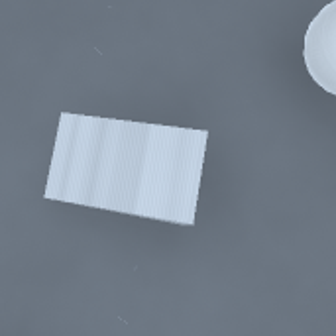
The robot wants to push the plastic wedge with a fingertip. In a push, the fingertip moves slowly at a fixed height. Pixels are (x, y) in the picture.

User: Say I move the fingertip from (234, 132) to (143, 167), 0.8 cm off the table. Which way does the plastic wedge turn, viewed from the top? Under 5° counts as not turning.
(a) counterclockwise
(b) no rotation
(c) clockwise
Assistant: a
